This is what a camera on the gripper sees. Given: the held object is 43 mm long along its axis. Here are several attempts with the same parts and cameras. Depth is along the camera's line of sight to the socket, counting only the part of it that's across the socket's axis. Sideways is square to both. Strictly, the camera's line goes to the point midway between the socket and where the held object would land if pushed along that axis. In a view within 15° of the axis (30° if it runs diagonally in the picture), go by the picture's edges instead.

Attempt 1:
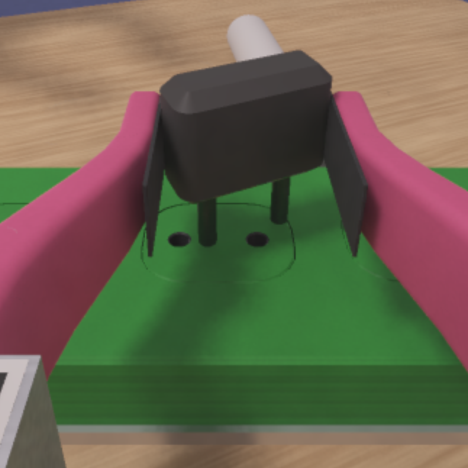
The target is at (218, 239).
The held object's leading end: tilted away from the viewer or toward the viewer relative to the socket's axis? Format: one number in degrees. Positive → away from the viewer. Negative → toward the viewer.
3
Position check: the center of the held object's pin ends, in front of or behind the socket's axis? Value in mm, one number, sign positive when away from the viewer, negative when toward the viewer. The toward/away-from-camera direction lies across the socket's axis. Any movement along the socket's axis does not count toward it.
0
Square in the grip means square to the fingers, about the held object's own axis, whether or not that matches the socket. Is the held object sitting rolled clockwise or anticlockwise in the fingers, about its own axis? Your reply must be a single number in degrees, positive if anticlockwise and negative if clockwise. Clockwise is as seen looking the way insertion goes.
24
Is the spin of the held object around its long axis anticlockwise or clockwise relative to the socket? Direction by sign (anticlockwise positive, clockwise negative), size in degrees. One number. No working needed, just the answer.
24
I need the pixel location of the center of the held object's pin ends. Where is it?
(243, 230)

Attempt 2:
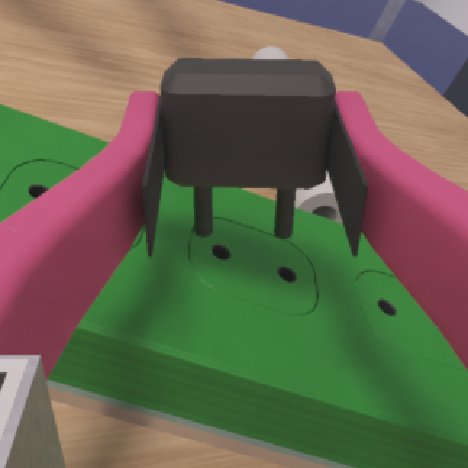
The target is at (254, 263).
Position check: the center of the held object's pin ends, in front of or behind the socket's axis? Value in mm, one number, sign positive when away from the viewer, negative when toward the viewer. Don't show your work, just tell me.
-11
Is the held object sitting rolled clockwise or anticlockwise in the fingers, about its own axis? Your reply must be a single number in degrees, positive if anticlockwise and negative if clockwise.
-2
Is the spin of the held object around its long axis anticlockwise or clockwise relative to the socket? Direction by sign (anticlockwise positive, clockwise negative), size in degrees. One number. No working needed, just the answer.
1
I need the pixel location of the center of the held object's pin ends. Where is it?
(243, 233)

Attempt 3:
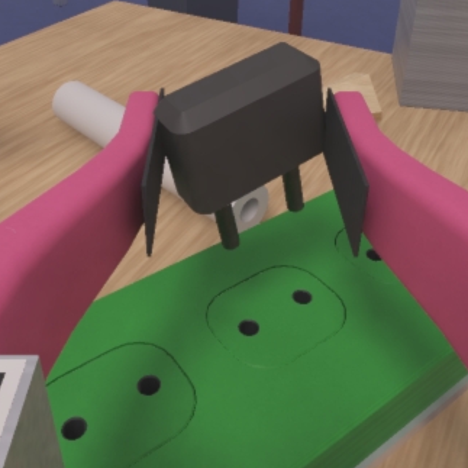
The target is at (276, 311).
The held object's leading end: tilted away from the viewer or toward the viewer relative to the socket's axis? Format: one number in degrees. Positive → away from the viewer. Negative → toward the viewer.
8
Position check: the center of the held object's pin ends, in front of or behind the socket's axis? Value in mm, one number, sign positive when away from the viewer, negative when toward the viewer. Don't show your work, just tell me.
-2
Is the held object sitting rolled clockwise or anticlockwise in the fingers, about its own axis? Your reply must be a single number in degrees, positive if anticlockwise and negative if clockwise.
30
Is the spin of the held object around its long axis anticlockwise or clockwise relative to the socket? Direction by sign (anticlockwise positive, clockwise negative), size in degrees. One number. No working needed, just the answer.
-6
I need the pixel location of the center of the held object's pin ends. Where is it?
(264, 225)

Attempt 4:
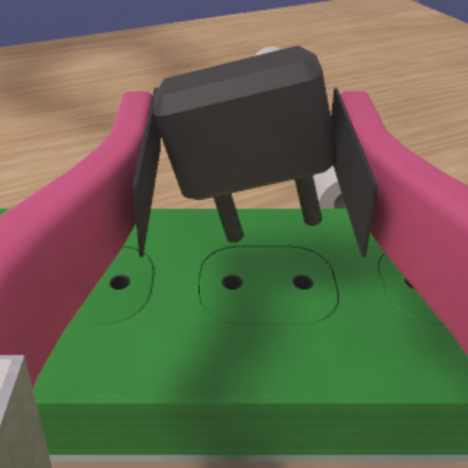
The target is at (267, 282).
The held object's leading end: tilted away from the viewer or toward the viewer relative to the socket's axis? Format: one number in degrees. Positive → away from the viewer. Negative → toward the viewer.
3
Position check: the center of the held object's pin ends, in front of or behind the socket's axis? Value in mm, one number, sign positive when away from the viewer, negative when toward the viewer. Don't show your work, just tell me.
-6
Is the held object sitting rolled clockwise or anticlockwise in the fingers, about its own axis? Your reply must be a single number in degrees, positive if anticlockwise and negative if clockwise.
2
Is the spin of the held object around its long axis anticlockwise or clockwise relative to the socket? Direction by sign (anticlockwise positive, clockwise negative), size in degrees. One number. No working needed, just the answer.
1
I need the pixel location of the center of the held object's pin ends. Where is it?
(274, 229)

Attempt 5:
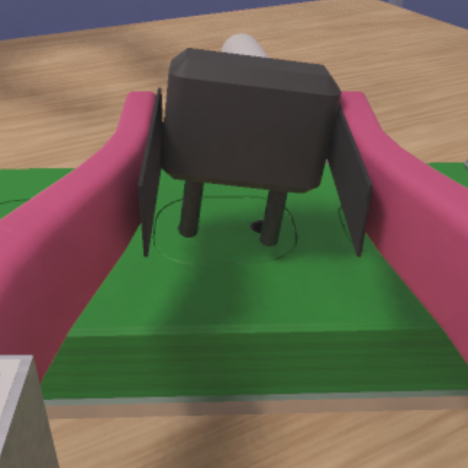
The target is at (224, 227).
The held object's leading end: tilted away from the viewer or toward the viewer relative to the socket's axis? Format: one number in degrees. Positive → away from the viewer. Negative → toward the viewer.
-3
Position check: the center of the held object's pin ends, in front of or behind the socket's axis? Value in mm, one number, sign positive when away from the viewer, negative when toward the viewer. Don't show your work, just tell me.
-14
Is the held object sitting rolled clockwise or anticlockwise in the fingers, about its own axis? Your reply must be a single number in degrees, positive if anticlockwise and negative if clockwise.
0
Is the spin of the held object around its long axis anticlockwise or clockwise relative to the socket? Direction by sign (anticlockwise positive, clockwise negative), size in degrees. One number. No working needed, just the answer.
-2
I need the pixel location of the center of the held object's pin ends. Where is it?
(228, 238)

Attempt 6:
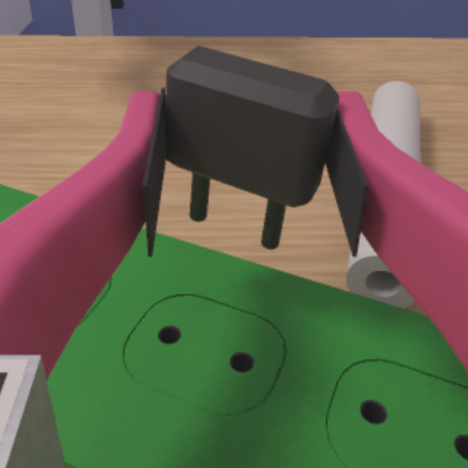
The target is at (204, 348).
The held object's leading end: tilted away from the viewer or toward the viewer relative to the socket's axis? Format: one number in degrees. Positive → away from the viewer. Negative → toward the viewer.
3
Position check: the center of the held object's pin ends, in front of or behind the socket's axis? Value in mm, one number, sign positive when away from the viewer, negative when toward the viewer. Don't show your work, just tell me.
16
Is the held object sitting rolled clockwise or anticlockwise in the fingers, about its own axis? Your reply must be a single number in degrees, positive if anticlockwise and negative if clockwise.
-25
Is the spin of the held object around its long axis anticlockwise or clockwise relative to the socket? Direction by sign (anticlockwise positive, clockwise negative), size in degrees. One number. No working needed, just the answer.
-1
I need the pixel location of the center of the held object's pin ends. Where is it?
(233, 230)

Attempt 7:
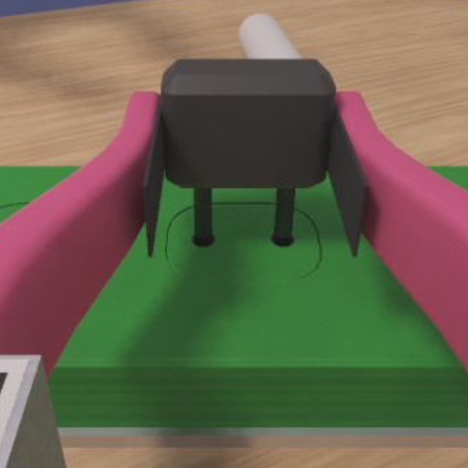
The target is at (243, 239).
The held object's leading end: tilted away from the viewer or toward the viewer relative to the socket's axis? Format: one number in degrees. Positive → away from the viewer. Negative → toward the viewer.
0
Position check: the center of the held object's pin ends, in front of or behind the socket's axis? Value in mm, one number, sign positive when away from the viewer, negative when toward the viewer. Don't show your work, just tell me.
0
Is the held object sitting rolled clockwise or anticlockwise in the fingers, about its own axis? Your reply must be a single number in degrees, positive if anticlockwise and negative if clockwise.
0
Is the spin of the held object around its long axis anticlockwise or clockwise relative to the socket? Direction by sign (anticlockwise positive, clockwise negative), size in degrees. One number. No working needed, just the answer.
0
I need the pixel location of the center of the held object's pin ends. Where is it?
(243, 233)

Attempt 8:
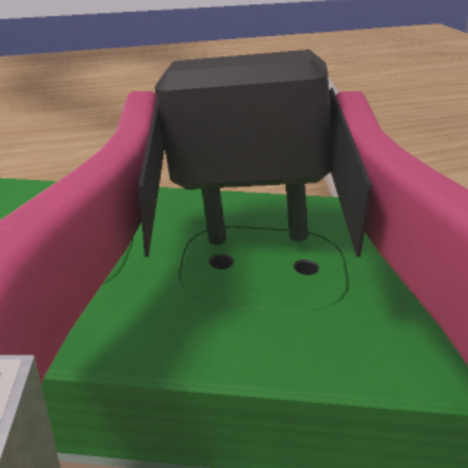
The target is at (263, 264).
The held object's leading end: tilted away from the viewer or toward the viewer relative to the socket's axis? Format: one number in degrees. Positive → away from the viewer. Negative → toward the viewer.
-1
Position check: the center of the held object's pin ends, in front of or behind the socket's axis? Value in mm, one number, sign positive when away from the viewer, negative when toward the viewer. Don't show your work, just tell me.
7
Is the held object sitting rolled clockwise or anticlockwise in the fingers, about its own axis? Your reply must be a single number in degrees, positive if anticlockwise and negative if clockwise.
-6
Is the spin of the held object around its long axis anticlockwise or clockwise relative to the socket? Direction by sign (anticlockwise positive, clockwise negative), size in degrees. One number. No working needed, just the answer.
-1
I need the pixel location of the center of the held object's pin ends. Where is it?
(257, 239)
